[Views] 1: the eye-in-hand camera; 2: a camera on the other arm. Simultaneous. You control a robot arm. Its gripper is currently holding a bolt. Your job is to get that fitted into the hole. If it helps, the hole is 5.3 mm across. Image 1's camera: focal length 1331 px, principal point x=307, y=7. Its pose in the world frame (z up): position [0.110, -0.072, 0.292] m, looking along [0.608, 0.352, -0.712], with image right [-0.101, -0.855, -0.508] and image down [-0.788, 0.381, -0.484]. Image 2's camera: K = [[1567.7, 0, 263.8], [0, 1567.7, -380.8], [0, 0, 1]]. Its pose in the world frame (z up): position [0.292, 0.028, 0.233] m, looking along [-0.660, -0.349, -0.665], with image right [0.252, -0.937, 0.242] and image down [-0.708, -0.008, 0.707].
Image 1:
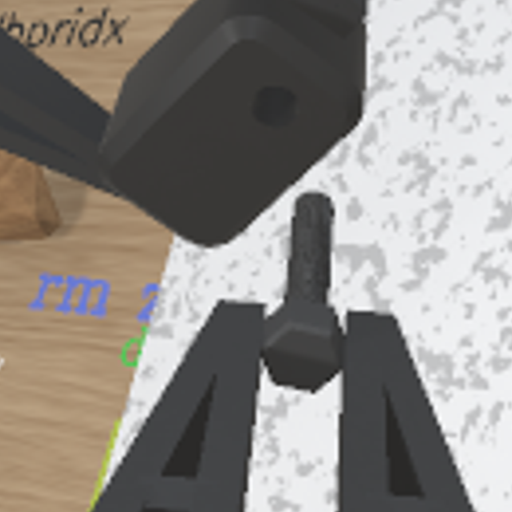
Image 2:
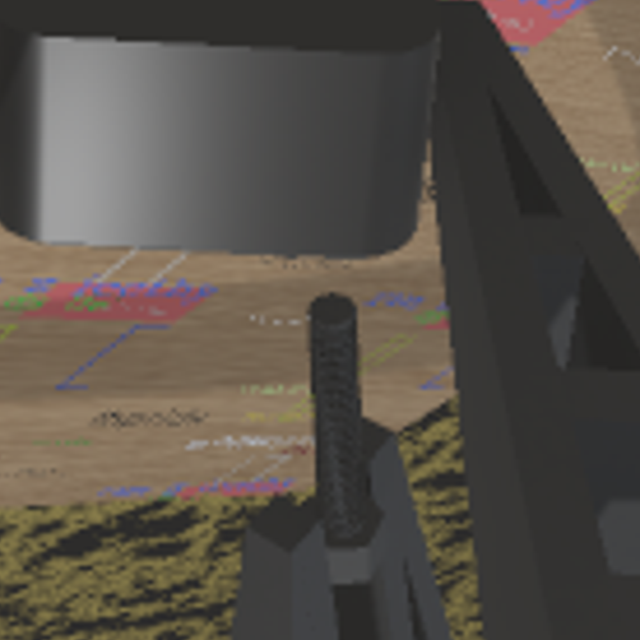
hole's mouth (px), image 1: x=275, y=106
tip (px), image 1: x=313, y=207
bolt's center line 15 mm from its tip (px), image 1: x=307, y=294
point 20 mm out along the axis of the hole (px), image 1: x=258, y=222
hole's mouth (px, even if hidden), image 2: x=313, y=174
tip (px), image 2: x=332, y=308
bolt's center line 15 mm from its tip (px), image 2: x=339, y=463
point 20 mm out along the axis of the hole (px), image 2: x=295, y=386
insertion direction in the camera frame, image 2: [0.06, -0.94, -0.34]
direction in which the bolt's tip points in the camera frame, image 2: [-0.05, -0.96, -0.27]
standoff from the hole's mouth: 16 mm
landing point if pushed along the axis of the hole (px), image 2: x=348, y=137
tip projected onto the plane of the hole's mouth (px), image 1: x=322, y=113
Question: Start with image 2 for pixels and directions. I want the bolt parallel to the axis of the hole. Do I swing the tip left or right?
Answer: right
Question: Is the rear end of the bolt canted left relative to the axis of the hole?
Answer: no
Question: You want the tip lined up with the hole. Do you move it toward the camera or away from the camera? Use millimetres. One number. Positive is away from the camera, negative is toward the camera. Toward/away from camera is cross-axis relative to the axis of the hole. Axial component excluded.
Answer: -5
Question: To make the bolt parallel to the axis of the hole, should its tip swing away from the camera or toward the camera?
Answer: toward
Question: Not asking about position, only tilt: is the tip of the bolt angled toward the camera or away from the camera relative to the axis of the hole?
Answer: away
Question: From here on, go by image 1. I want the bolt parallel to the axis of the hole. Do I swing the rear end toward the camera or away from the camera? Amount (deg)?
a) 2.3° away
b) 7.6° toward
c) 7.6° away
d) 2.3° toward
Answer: c
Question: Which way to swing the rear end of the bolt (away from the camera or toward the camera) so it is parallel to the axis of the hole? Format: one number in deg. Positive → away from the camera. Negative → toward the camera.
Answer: 7.6
